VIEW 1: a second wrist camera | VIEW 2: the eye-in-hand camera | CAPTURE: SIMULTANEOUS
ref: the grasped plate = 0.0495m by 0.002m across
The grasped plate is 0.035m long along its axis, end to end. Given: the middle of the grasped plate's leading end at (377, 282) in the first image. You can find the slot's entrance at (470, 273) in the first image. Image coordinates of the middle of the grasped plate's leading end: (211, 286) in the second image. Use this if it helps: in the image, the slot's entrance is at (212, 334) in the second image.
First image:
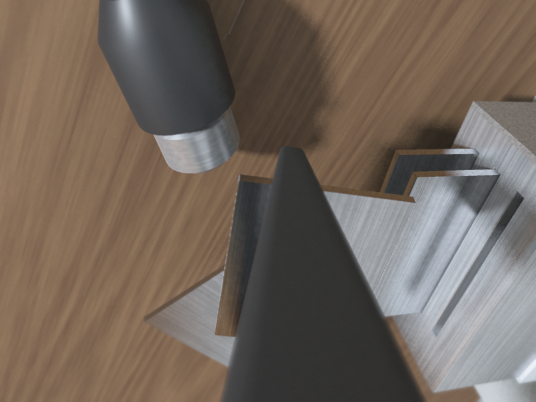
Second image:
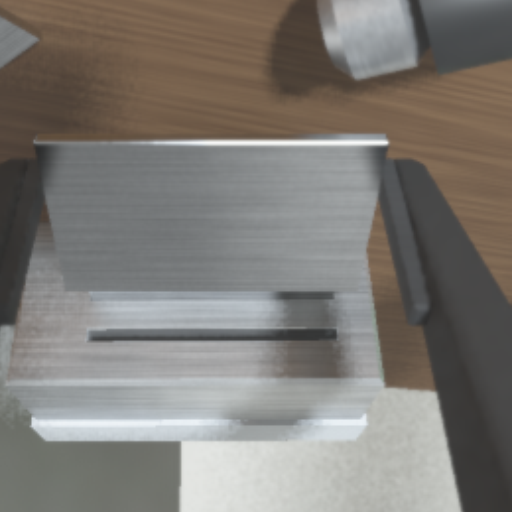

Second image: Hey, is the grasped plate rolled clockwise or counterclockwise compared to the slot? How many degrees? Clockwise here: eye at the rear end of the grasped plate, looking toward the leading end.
0°
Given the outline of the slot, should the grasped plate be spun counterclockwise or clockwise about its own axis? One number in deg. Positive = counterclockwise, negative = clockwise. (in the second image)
0
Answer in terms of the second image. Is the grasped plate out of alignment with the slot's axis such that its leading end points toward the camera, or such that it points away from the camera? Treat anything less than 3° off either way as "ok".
toward
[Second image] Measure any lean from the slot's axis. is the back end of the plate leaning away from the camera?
yes
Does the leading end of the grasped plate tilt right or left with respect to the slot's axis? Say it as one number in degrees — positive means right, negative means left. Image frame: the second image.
-1
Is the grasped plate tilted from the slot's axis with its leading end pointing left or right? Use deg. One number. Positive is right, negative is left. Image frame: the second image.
-1
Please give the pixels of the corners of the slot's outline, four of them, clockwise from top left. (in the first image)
(516, 191), (523, 198), (435, 337), (431, 330)
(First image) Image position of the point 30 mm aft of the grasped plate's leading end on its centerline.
(248, 268)
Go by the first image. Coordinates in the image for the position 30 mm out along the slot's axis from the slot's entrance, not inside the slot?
(360, 284)
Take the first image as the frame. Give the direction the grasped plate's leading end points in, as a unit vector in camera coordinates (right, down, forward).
[0.99, 0.12, 0.10]
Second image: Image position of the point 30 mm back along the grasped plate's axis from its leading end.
(211, 164)
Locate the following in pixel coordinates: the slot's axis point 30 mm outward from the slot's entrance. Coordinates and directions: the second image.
(210, 277)
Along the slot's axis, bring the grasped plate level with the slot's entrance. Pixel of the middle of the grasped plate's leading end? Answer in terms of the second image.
(212, 334)
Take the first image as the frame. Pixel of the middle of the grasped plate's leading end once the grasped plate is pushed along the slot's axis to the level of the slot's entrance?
(471, 273)
